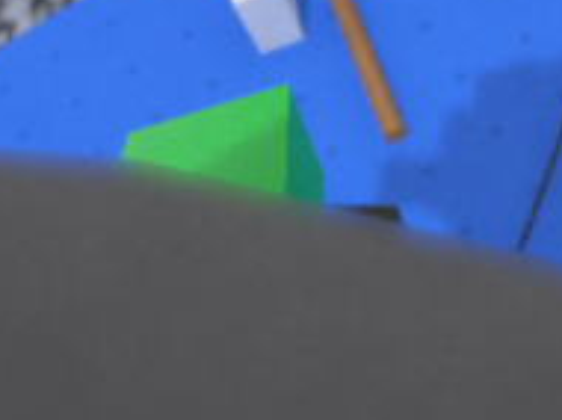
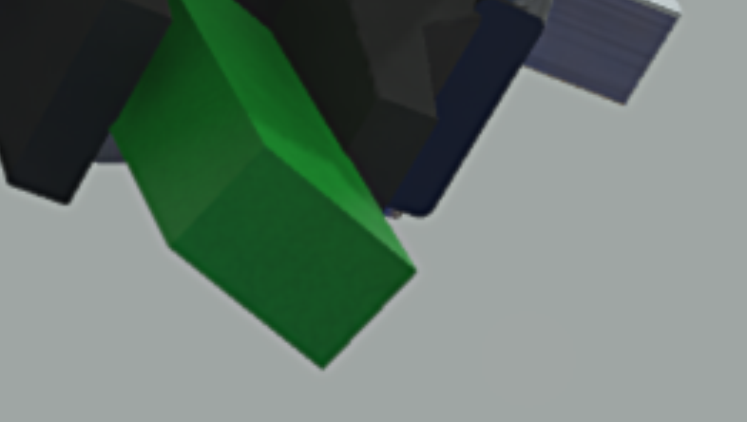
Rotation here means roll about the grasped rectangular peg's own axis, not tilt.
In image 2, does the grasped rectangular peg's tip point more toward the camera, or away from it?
toward
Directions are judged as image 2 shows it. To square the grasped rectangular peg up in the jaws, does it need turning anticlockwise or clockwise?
anticlockwise
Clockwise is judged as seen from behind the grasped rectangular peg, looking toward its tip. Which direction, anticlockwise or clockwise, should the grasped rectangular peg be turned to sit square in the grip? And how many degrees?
18° clockwise
